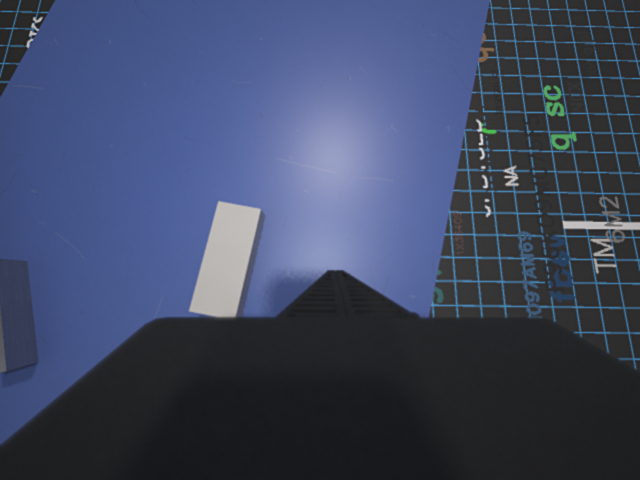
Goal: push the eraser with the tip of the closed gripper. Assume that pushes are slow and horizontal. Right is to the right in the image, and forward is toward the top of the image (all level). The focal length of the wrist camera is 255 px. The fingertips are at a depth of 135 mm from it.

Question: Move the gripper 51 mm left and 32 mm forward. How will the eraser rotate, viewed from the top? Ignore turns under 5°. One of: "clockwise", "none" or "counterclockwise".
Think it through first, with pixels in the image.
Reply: The push goes from (335, 279) to (241, 220).
In the image, it goes mostly left.
The center of mass is at (230, 259).
The push's line passes above the center of mass.
Pushing left, above the center of mass, turns it counterclockwise.
Answer: counterclockwise
